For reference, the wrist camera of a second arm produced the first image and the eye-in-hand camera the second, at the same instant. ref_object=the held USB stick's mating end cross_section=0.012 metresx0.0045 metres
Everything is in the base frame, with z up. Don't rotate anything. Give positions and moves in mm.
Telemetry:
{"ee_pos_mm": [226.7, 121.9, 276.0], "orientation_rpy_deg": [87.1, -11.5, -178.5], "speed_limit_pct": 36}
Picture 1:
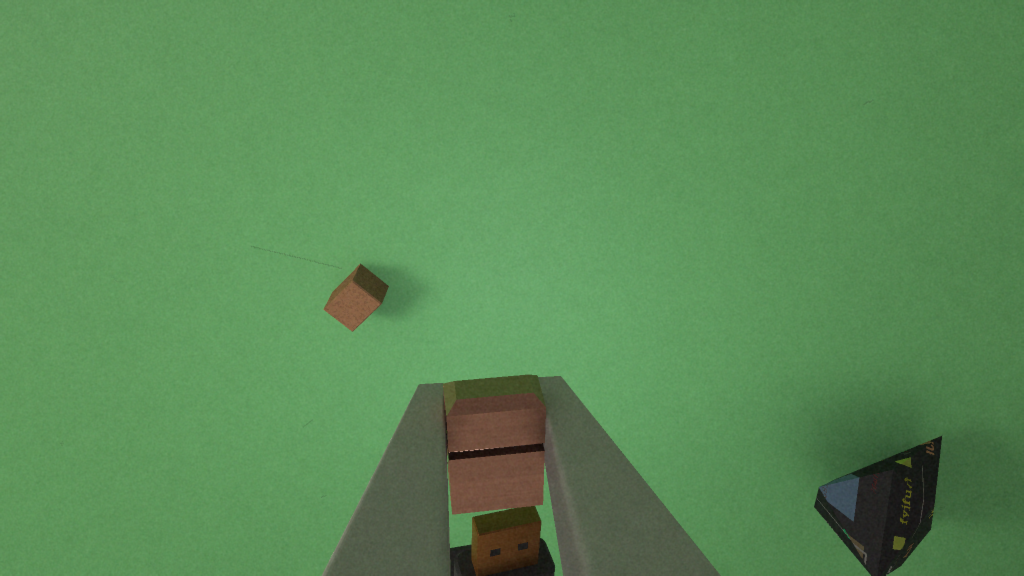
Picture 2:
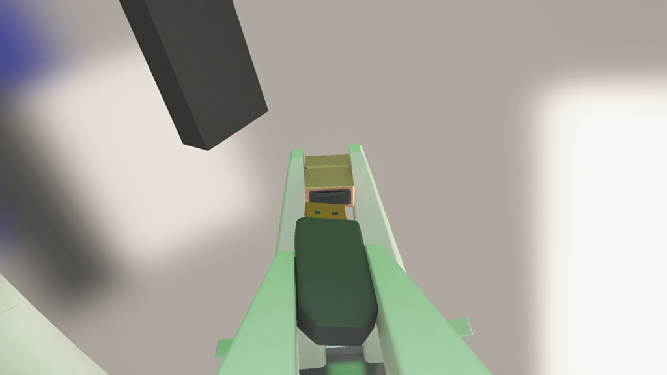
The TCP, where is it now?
[226.7, 121.9, 276.0]

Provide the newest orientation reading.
[87.1, -11.5, -178.5]

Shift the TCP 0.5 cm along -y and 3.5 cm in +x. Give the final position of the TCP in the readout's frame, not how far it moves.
[261.7, 116.9, 276.0]
